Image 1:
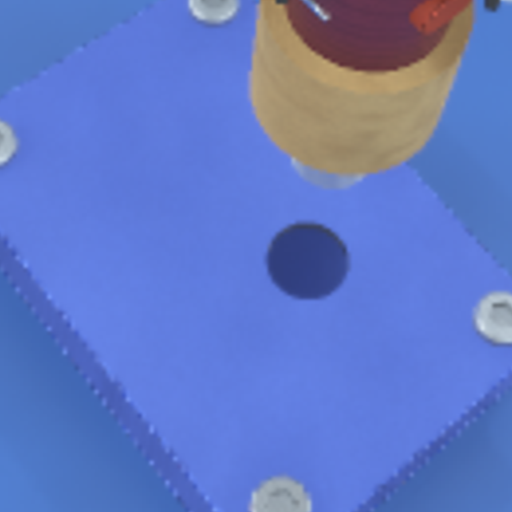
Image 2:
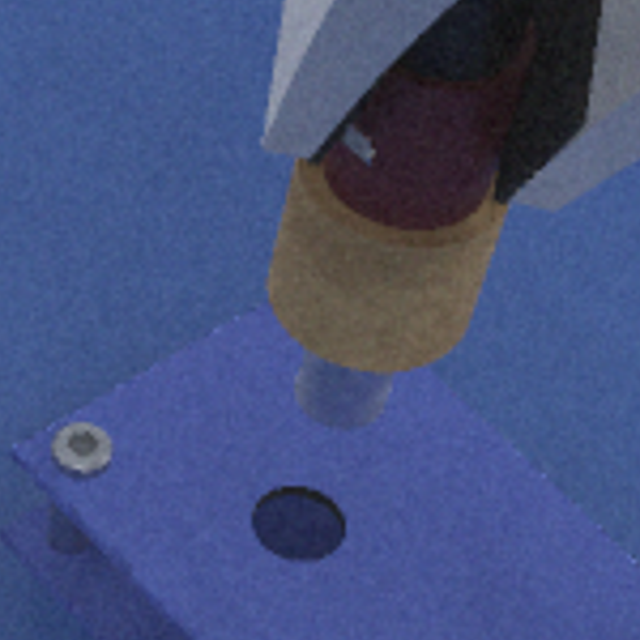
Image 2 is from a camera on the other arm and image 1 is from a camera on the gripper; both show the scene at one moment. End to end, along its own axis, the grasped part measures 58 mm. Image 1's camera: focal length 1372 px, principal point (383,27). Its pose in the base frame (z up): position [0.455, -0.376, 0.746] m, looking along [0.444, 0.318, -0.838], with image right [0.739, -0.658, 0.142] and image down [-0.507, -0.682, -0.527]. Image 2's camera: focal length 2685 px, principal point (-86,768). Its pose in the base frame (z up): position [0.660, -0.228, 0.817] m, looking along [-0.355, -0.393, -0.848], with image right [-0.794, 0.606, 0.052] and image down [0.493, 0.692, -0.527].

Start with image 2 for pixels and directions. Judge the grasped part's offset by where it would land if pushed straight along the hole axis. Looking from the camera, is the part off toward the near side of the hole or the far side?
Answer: Near side

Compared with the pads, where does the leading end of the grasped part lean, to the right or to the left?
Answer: Right

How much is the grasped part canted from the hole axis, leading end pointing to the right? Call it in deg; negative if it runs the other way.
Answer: 0
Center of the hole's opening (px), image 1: (307,260)
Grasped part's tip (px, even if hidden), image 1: (331,152)
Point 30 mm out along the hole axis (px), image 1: (334,151)
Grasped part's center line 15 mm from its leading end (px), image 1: (347,87)
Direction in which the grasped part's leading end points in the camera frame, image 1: [-0.14, 0.52, 0.84]
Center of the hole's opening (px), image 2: (299,523)
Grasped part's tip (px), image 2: (339,396)
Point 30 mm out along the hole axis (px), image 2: (351,341)
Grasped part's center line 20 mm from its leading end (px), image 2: (379,257)
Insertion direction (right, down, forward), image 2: [-0.05, 0.53, 0.85]
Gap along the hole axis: 24.6 mm
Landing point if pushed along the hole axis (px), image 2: (297,542)
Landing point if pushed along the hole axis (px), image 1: (309,241)
